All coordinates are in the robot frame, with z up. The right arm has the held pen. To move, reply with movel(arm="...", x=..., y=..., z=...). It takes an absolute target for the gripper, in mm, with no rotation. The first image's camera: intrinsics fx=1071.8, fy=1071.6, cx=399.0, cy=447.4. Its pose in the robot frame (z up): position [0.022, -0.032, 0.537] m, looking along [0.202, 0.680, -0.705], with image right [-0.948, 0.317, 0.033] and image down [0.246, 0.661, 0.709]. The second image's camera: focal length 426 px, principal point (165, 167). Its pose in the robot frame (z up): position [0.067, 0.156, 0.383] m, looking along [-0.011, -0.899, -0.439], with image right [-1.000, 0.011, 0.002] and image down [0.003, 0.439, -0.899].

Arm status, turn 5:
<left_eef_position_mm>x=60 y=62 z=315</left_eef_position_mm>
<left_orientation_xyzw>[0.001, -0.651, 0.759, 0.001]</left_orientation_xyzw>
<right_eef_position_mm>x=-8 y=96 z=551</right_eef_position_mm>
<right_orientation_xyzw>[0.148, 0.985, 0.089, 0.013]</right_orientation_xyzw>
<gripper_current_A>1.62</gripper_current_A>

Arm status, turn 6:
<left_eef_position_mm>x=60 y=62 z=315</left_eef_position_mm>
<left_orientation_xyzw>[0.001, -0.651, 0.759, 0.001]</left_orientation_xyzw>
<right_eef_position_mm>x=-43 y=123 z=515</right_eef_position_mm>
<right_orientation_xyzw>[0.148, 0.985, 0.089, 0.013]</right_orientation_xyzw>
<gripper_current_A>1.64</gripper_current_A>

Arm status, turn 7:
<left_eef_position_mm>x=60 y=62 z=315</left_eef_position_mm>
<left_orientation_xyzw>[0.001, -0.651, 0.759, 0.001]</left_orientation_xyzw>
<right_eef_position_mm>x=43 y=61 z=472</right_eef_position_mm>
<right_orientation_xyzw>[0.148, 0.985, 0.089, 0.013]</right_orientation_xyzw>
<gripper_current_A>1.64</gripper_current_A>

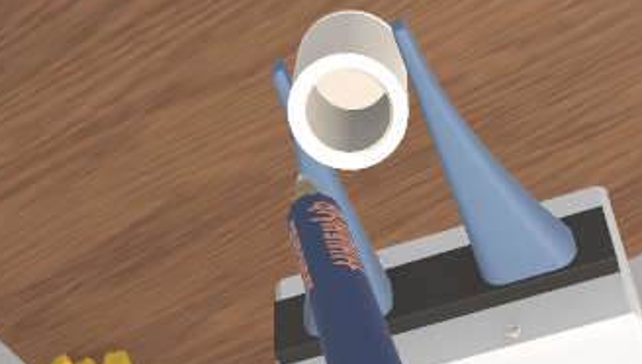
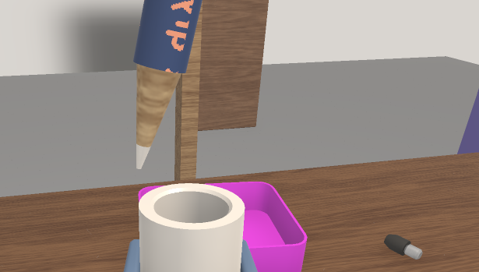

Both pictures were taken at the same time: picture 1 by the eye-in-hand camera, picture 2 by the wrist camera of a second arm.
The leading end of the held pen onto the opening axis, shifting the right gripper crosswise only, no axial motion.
movel(arm="right", x=31, y=56, z=472)
